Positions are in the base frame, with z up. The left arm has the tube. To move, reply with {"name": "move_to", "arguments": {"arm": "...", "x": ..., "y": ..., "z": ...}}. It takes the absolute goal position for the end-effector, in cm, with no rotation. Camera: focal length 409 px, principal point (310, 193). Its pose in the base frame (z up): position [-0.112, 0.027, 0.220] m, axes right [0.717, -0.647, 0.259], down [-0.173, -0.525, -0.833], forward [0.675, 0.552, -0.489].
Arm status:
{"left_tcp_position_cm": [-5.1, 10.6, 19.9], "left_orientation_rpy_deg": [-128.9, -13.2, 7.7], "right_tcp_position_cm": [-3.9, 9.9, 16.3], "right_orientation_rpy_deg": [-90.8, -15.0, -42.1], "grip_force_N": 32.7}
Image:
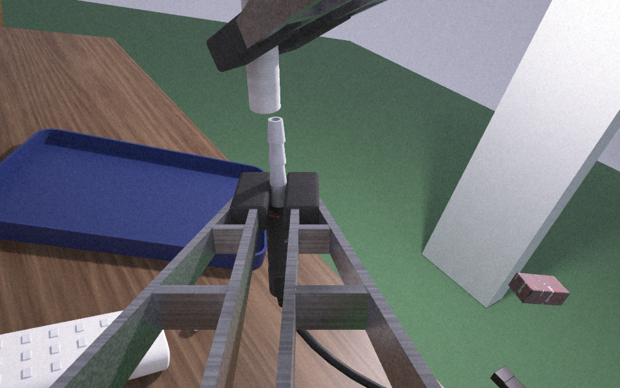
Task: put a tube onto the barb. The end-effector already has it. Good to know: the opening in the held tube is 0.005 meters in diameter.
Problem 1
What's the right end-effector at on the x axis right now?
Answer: -3.9 cm
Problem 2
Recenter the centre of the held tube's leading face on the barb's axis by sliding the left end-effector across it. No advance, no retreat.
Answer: {"name": "move_to", "arguments": {"arm": "left", "x": -5.1, "y": 10.2, "z": 20.0}}
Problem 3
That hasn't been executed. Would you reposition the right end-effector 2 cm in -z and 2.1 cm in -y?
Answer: {"name": "move_to", "arguments": {"arm": "right", "x": -3.9, "y": 7.8, "z": 14.3}}
